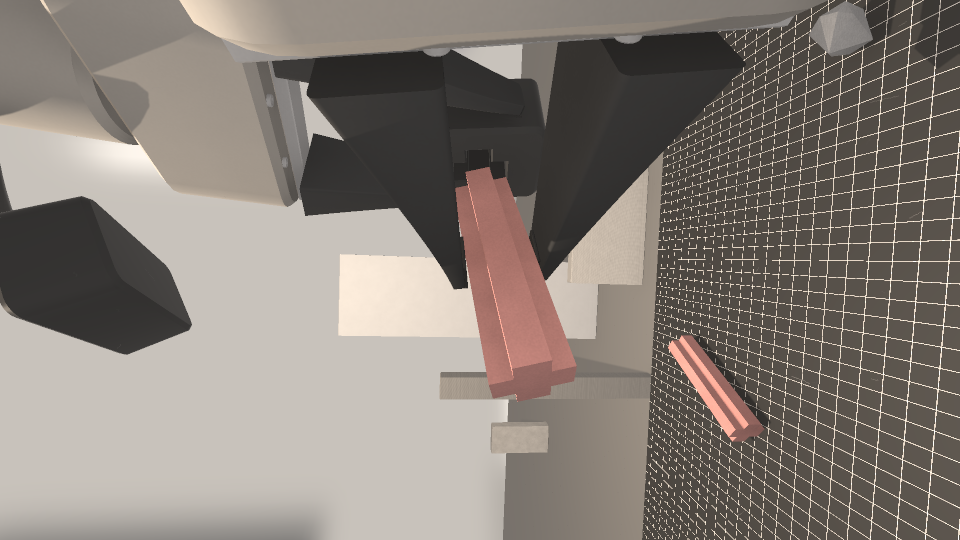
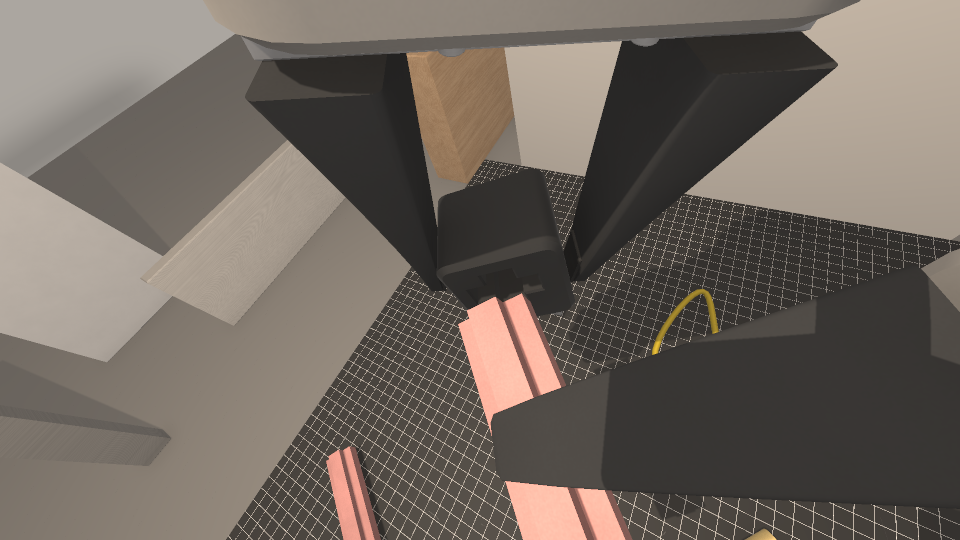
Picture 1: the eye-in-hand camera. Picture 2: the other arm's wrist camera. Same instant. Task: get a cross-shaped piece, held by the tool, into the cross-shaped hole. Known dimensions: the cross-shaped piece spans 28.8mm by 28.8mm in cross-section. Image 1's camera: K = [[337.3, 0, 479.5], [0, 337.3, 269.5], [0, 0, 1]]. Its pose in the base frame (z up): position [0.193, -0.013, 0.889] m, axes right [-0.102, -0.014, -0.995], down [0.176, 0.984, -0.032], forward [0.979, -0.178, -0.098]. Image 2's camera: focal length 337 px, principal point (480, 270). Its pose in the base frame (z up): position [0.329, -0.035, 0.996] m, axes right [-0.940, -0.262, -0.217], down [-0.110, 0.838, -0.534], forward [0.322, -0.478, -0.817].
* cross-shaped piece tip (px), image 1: (481, 192)
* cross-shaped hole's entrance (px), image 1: (479, 172)
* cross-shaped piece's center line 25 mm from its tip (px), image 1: (489, 221)
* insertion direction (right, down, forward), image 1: [-0.03, -0.88, 0.48]
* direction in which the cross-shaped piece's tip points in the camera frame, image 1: [-0.16, -0.74, 0.66]
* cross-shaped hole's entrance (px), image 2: (506, 290)
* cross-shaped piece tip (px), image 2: (494, 312)
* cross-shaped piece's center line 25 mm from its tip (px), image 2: (516, 371)
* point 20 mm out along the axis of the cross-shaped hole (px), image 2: (511, 334)
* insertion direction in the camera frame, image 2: [-0.06, -0.83, 0.55]
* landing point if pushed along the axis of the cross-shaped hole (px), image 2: (493, 293)
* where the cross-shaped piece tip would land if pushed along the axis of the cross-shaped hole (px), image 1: (480, 179)

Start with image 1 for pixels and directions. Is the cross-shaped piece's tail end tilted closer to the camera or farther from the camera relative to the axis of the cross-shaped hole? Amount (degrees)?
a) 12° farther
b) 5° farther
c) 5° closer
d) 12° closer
d

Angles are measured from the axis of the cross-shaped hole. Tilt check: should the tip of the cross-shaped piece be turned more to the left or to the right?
right

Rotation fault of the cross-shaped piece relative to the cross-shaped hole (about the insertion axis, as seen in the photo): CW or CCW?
CCW

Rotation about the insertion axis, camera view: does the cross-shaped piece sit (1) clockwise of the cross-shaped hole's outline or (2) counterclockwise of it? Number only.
2

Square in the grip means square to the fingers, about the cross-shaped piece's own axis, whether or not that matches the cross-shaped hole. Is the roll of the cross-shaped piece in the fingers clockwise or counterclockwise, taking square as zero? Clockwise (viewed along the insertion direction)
counterclockwise

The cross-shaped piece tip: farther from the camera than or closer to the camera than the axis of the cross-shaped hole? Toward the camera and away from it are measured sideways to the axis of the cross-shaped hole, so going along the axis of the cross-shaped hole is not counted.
farther

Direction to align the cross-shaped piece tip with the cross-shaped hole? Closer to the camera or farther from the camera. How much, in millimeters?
5.9 mm closer

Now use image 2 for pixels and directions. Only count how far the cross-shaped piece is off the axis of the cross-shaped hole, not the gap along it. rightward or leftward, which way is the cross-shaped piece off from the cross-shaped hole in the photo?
leftward

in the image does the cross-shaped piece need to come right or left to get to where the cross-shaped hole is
right
